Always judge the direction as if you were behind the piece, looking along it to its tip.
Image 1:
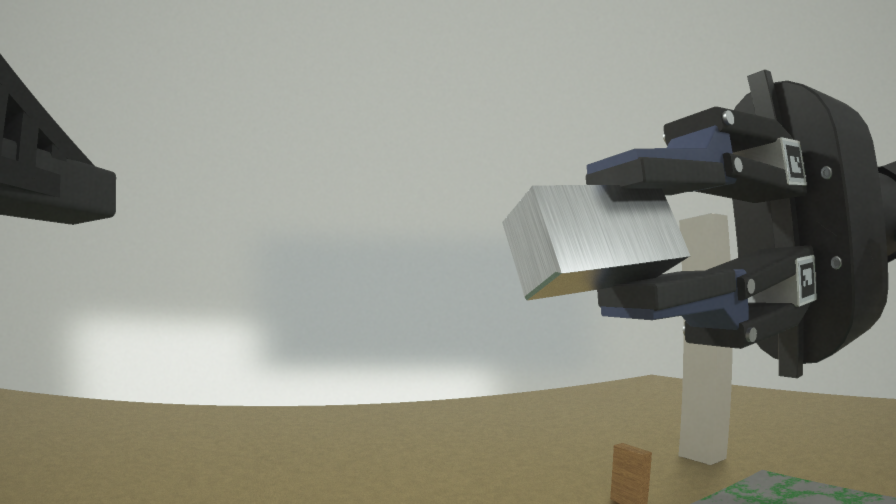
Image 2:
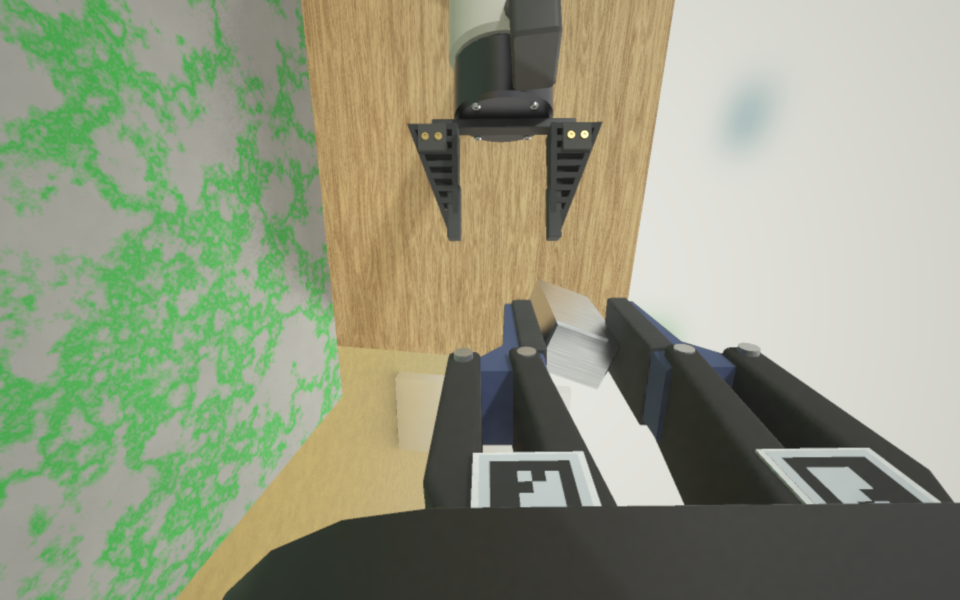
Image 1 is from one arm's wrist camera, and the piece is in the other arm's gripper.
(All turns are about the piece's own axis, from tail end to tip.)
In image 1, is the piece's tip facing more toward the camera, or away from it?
toward
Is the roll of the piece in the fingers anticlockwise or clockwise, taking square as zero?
clockwise
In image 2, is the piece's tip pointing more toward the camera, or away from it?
away
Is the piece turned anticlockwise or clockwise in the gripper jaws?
clockwise
